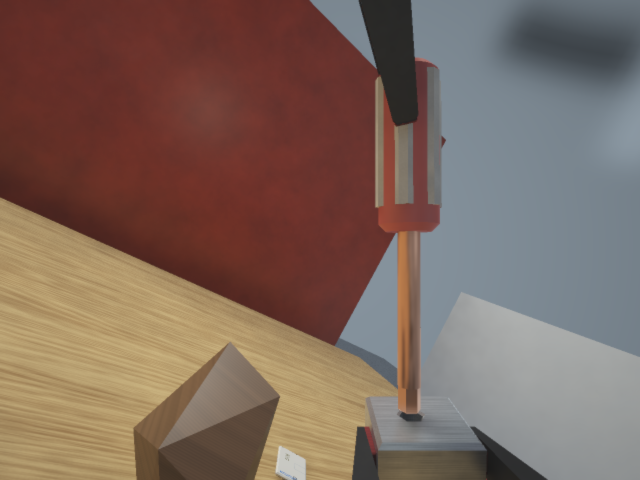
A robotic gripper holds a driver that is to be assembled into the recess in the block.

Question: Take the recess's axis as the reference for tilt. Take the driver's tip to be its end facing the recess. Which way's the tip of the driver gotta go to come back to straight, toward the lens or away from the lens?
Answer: Away
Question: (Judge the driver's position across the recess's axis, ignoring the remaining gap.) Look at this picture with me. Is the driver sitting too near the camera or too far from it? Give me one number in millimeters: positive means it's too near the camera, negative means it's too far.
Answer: +2.5 mm
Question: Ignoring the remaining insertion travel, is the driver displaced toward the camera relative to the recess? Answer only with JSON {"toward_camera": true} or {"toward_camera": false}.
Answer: {"toward_camera": true}
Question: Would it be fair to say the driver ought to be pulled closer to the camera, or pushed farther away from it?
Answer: pushed
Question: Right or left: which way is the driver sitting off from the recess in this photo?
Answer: left
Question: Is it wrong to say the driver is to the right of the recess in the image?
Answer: Yes
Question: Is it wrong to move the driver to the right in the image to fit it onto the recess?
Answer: No
